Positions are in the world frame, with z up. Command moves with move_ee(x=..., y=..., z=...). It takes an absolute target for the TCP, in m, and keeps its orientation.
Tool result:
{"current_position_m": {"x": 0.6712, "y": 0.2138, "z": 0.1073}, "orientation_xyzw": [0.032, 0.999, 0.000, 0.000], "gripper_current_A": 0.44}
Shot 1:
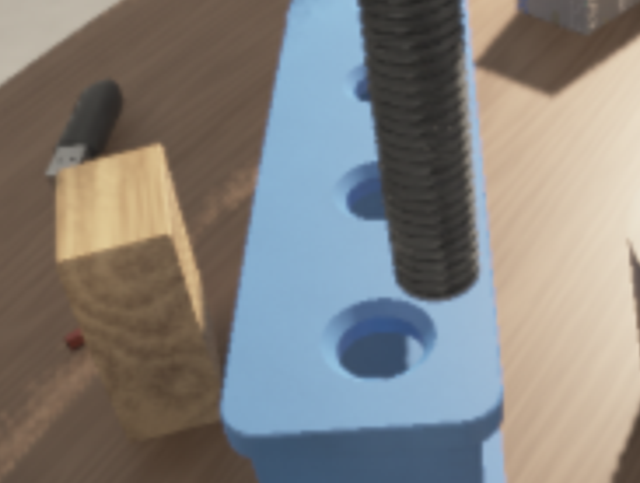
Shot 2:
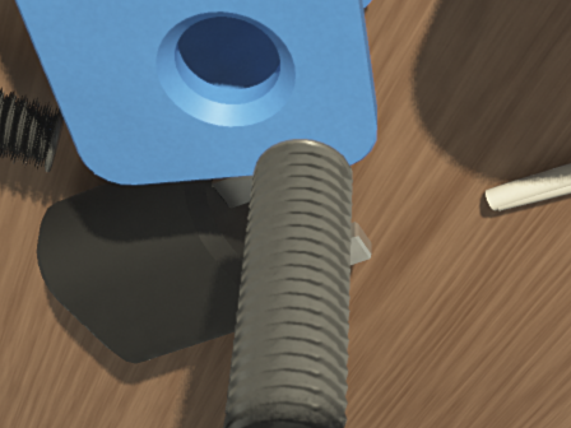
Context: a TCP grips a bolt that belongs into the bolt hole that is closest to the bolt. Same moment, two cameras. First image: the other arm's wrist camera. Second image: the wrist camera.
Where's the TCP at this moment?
{"x": 0.6712, "y": 0.2138, "z": 0.1073}
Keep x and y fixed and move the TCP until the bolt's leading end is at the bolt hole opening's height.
move_ee(x=0.6712, y=0.2138, z=0.0917)
